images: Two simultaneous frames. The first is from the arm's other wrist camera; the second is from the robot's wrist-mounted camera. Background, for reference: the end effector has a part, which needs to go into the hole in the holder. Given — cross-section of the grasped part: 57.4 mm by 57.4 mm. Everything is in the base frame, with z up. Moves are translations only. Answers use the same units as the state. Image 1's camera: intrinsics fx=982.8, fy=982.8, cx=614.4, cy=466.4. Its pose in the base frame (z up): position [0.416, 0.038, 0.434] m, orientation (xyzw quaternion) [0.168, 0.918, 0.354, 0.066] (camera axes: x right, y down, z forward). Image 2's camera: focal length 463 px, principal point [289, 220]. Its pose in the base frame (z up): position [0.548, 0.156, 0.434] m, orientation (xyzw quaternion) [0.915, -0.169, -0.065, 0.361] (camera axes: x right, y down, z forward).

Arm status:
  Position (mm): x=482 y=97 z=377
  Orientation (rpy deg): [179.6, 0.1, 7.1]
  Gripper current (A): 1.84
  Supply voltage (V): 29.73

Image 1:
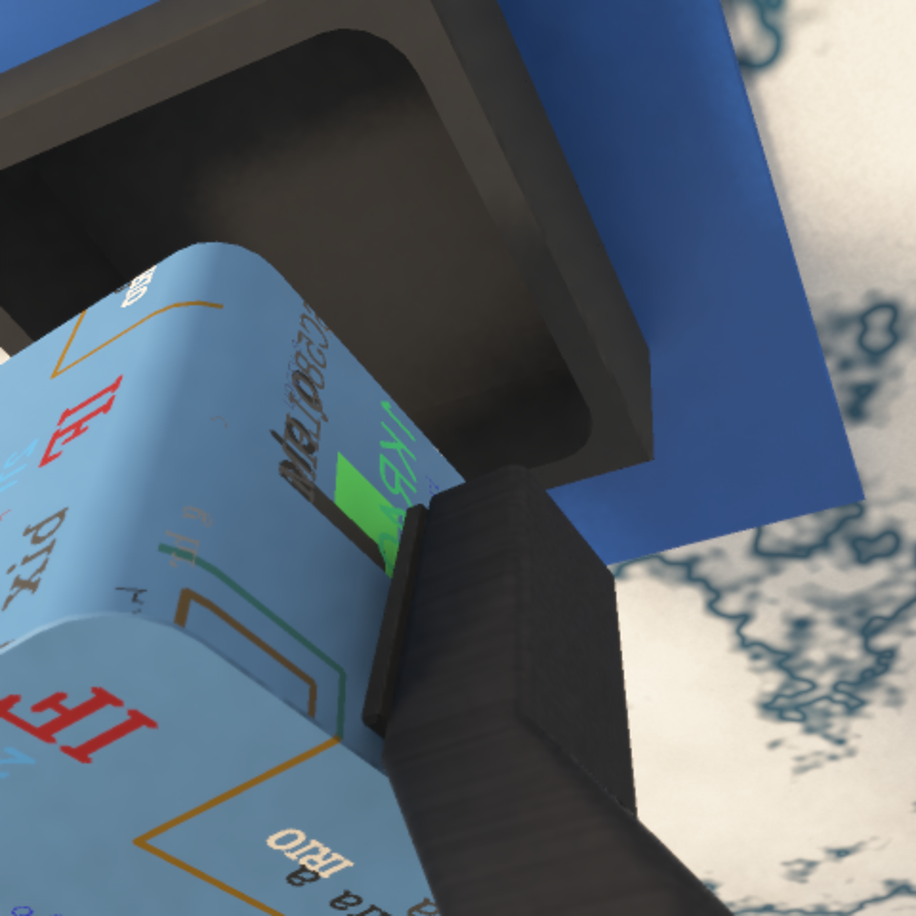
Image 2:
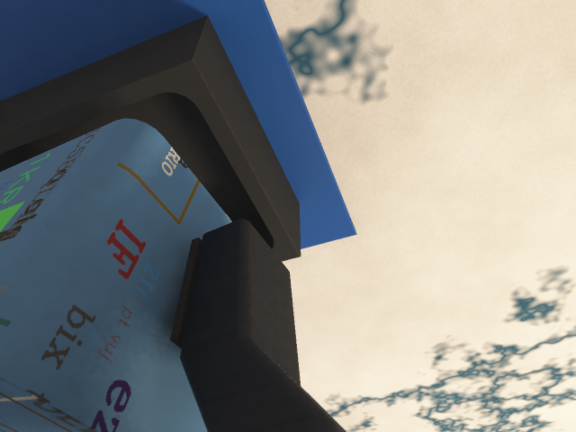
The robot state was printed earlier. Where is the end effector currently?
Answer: x=482 y=97 z=377
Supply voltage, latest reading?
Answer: 29.73 V
